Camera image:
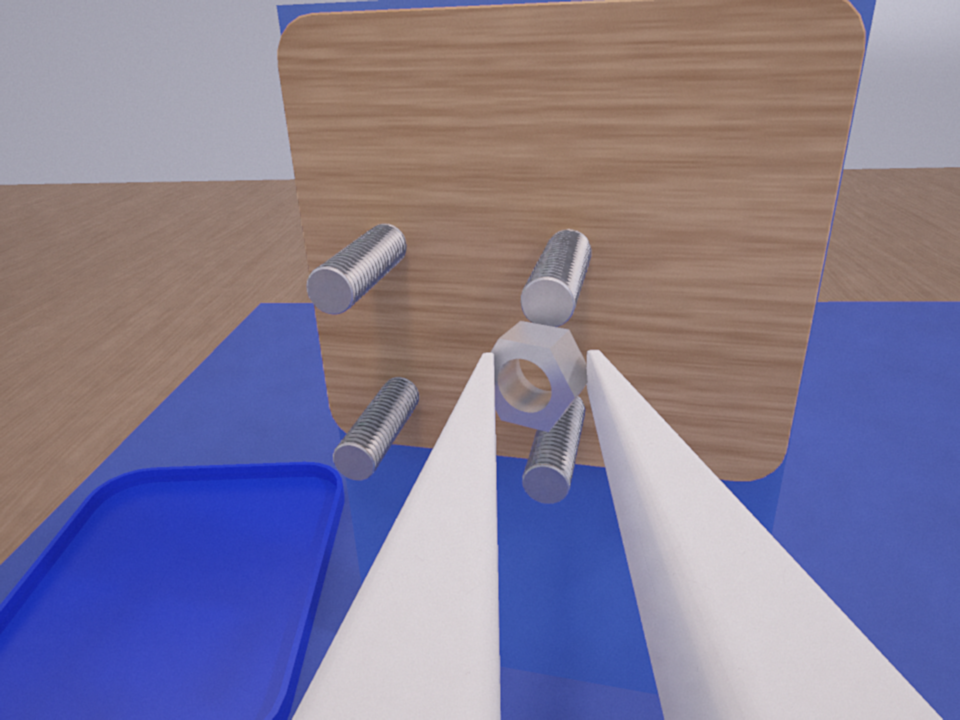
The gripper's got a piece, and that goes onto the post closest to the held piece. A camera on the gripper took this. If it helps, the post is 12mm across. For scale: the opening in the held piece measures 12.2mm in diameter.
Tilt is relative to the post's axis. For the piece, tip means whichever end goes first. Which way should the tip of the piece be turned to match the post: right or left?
Left

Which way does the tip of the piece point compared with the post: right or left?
Right

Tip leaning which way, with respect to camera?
Toward the camera.

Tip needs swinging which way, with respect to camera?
Away from the camera.

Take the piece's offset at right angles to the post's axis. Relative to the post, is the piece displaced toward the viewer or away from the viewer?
Away from the viewer
